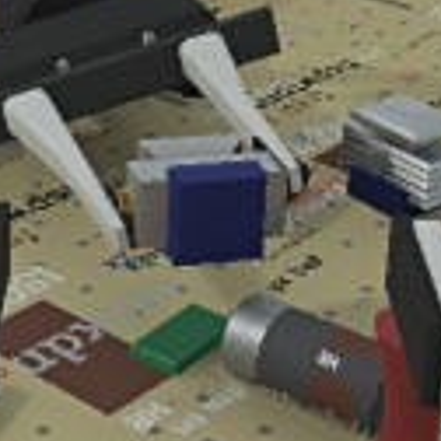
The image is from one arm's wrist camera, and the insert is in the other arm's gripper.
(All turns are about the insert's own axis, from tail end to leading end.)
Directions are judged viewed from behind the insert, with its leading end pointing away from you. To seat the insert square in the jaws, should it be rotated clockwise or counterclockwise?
clockwise

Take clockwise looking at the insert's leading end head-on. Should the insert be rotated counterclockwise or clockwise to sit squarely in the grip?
counterclockwise

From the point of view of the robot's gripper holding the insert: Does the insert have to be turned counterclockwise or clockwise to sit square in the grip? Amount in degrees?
15° clockwise

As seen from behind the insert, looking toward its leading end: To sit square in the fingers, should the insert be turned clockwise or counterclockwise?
clockwise
